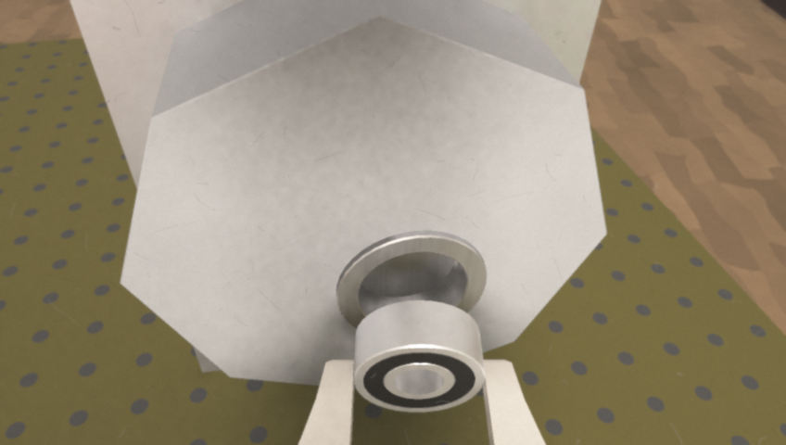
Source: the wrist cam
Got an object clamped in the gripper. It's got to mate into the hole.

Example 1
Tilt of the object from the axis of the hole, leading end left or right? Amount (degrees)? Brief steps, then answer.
Leading end at [417, 337]
10 mm back along its center line: [418, 377]
If it were straight, that would be at [426, 375]
The difference has a component of 7.8 px left
At about 4.62 px/mm, that's 7.8 / 4.62 = 1.7 mm
Its back end leans asin(1.7 / 10) = 10° that way, so its leading end points right
So: Right, 10°

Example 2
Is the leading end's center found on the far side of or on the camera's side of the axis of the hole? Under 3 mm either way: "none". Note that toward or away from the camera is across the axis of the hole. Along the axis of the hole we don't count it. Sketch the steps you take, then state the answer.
Leading end at [417, 337], hole at [413, 292]
Gap along the axis ≈ 18.7 mm
Pushed straight in, it lands at [402, 278]
Its miss has a component of 16.5 px towards the camera
Scale that way ≈ 2.55 px/mm
Offset = 16.5 / 2.55 = 6.5 mm
So: Camera's side

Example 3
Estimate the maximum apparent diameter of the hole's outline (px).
110 px

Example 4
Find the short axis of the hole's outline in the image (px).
71 px

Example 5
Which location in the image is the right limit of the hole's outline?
[466, 279]

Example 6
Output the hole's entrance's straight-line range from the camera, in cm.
14.8 cm

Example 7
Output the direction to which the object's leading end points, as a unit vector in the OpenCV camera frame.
[0.00, -0.71, 0.70]

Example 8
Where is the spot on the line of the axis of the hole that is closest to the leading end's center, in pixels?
[428, 351]

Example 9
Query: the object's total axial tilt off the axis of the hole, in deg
10°
